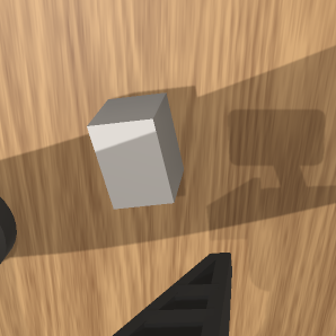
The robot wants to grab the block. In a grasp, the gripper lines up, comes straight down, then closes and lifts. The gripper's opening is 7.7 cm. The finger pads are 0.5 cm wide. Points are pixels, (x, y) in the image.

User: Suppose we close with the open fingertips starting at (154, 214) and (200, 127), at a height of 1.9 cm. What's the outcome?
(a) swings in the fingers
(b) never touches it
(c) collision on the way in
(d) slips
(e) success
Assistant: d
